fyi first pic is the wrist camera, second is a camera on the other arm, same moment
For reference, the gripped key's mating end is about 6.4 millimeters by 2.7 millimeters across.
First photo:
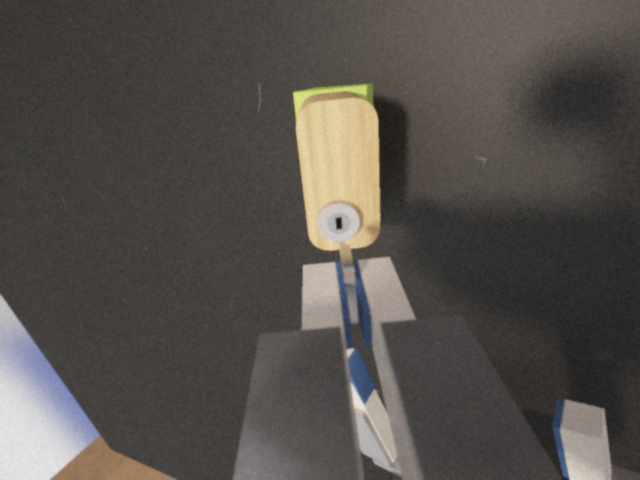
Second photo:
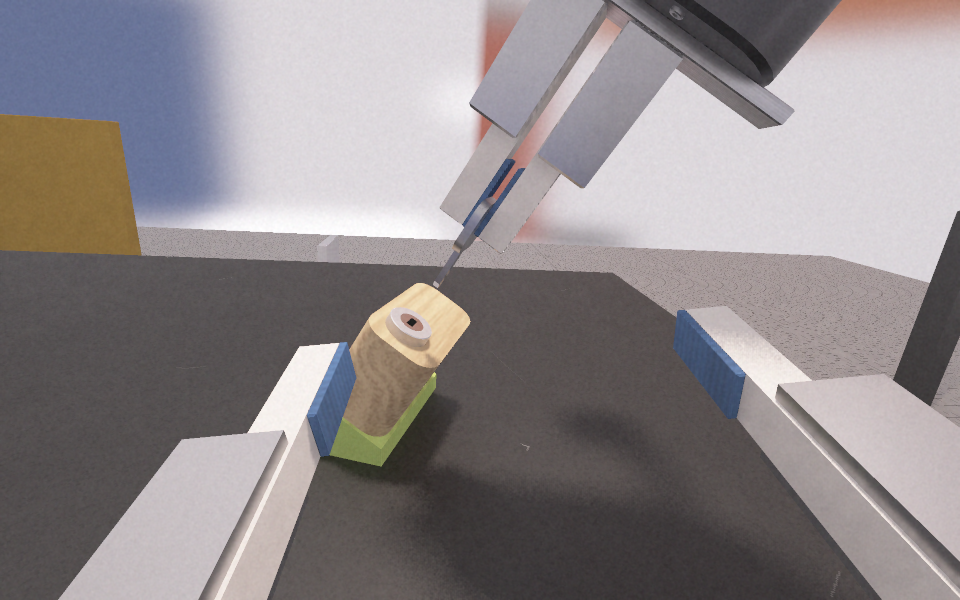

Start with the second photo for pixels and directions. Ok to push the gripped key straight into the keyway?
Yes. It's lined up and straight, so guide it straight in.
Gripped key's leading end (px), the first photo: [341, 242]
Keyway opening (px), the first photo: [339, 223]
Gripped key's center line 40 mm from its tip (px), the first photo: [349, 291]
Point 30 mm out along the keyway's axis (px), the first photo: [343, 250]
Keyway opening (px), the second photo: [411, 322]
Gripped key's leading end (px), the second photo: [435, 285]
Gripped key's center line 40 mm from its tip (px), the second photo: [483, 213]
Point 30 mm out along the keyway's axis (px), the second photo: [444, 273]
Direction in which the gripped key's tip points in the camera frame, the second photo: [-0.54, 0.76, 0.37]
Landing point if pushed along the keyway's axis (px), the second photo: [411, 322]
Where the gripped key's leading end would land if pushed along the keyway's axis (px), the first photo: [338, 223]
